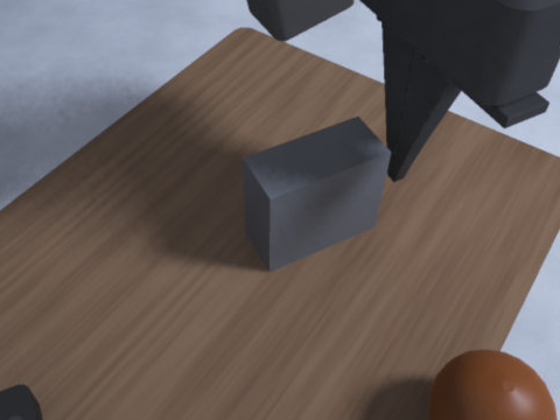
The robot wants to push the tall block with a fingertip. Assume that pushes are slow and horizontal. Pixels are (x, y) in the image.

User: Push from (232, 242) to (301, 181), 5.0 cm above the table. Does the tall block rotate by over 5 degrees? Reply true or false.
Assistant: false
